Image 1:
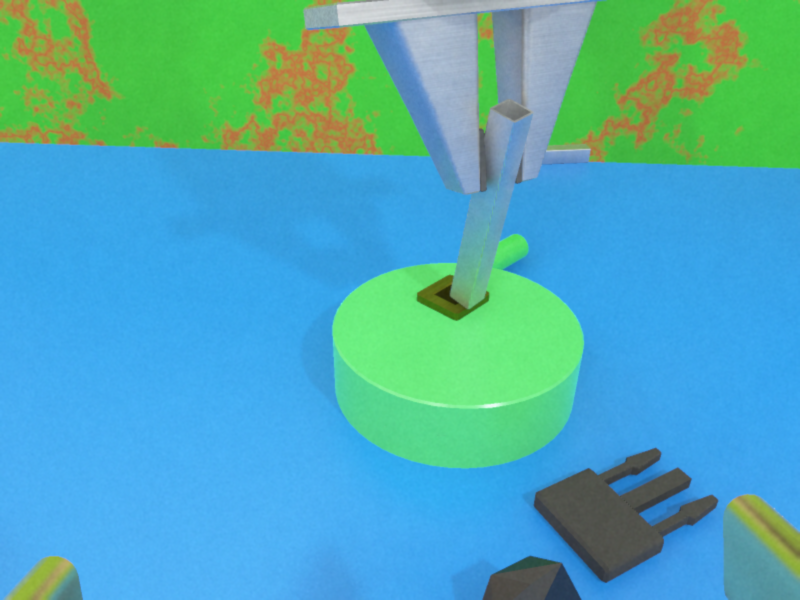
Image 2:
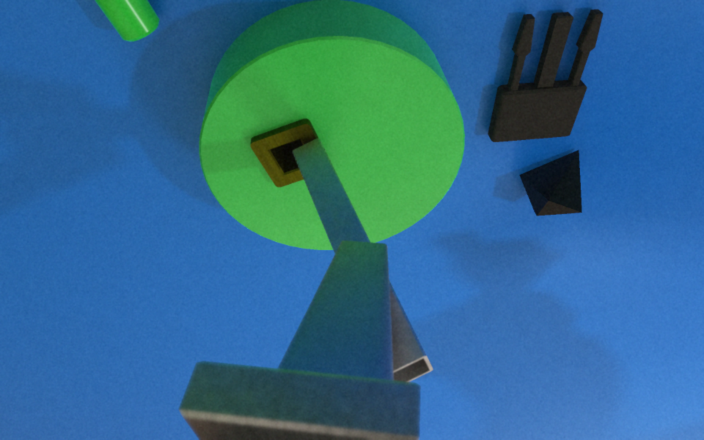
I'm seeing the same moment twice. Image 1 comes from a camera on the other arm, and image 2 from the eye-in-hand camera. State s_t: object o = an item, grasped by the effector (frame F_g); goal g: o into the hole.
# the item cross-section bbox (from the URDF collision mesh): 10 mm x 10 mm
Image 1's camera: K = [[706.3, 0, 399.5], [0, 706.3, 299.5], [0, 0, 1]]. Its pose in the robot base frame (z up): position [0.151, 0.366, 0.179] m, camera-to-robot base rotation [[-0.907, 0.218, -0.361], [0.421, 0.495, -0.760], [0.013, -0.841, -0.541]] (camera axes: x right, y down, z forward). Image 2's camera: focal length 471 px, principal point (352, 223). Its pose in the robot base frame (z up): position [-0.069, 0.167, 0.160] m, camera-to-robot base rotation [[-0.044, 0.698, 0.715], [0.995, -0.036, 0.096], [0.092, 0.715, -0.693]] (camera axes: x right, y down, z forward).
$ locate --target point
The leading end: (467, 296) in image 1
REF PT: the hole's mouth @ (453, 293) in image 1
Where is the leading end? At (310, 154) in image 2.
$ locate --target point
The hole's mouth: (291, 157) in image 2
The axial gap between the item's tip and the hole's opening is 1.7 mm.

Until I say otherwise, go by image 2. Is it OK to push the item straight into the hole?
No. Swing the item's back end 14° left, pivoting on its leading end. Shift the item 6.4 mm left and 2.5 mm away from the camera. Then guide it straight in.

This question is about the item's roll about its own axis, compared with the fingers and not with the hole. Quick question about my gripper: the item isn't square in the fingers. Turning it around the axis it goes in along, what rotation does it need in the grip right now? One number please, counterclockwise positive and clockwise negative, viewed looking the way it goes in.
-17°

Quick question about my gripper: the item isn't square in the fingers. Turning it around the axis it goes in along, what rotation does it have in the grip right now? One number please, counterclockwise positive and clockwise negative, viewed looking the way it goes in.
17°
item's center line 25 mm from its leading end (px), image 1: (478, 248)
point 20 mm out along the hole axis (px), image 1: (456, 248)
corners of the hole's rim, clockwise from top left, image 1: (433, 293), (451, 283), (473, 293), (455, 304)
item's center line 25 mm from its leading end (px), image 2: (333, 204)
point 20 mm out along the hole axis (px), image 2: (291, 197)
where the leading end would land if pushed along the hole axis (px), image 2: (310, 151)
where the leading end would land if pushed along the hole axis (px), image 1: (466, 300)
